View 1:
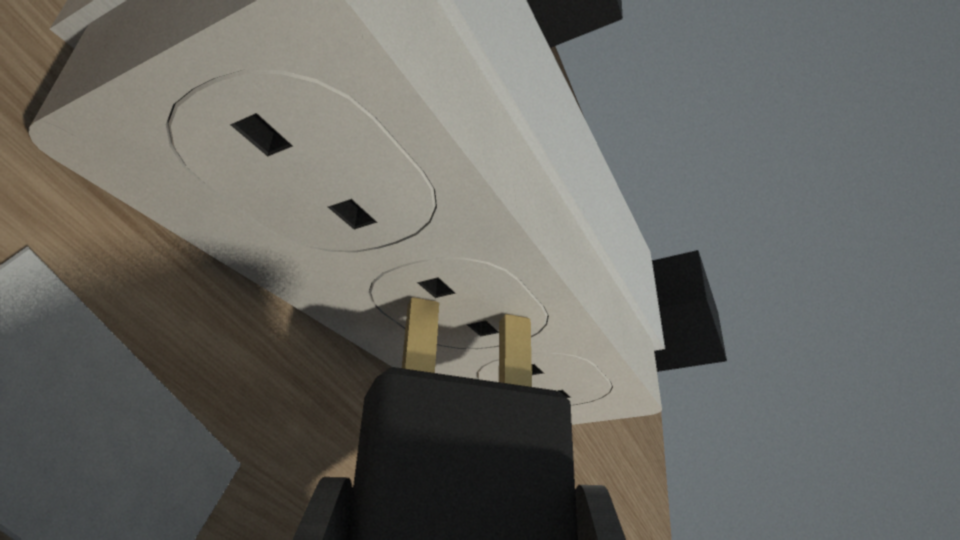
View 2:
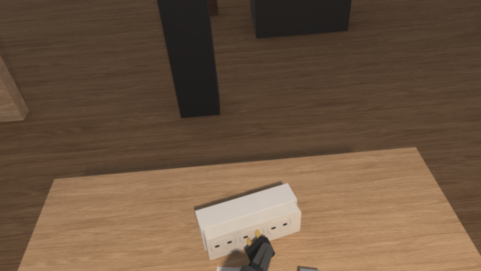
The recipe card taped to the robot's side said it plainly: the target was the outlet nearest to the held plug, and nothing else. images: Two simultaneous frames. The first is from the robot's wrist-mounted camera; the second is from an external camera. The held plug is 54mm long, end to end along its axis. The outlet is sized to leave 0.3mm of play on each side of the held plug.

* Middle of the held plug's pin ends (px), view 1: [470, 310]
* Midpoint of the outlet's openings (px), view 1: [461, 309]
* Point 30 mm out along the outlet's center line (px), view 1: [455, 440]
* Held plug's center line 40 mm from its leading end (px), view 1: [463, 494]
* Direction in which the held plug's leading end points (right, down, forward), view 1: [0.02, -0.86, 0.50]
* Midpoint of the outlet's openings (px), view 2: [251, 235]
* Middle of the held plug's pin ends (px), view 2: [252, 234]
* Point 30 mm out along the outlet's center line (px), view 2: [257, 249]
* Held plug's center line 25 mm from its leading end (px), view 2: [257, 246]
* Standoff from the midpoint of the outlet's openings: 0.3 mm
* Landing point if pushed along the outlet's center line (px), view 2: [252, 234]
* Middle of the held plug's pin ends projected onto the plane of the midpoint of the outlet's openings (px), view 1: [470, 309]

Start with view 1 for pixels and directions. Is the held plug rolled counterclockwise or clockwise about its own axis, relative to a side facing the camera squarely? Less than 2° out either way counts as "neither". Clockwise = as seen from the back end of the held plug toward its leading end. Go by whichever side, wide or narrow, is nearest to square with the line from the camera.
Clockwise

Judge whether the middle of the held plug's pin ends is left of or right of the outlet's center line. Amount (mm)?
Right, 2.0 mm

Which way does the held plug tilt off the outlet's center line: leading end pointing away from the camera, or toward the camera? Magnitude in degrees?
Toward, 1°

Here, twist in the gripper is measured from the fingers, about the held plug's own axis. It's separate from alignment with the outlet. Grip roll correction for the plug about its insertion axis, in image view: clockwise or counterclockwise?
counterclockwise

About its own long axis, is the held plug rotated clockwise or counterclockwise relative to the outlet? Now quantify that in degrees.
Counterclockwise, 43°

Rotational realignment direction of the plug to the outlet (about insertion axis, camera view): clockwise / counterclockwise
clockwise
